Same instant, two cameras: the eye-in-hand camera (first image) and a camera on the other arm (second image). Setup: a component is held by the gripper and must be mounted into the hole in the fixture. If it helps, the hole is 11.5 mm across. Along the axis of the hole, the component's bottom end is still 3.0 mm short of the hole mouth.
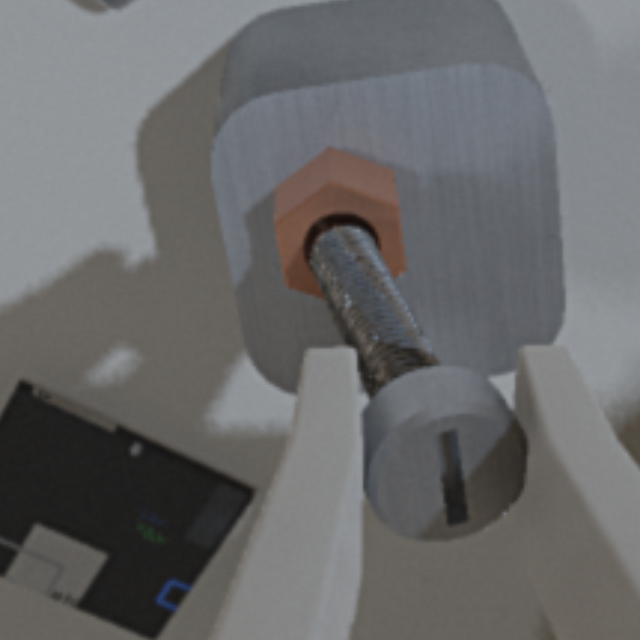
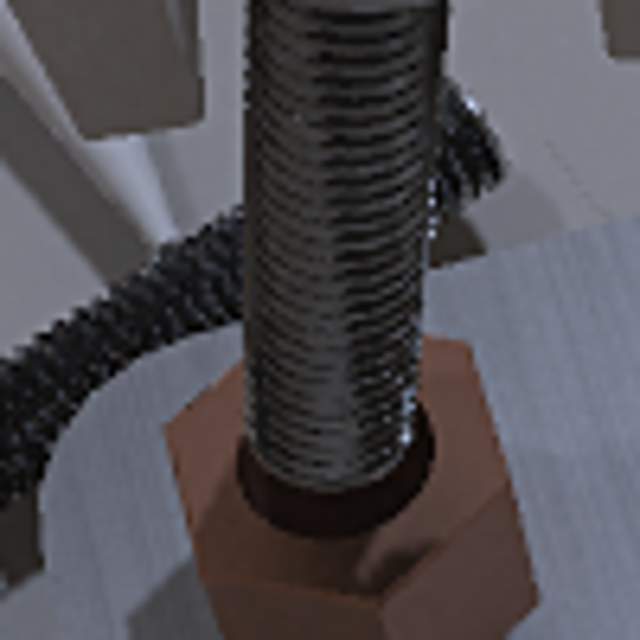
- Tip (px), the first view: [342, 255]
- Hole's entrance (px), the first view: [341, 247]
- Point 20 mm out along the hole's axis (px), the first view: [345, 311]
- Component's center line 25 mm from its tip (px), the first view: [383, 338]
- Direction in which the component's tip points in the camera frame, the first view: [-0.19, -0.51, 0.84]
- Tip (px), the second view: [328, 423]
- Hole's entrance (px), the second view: [335, 453]
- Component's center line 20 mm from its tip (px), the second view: [338, 215]
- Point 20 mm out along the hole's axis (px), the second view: [275, 257]
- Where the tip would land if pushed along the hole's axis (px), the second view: [337, 450]
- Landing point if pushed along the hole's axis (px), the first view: [342, 246]

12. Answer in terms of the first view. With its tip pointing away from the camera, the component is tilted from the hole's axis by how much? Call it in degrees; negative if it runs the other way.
-1

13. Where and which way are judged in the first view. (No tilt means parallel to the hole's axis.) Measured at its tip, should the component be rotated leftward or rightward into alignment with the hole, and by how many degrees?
Rightward, 11°
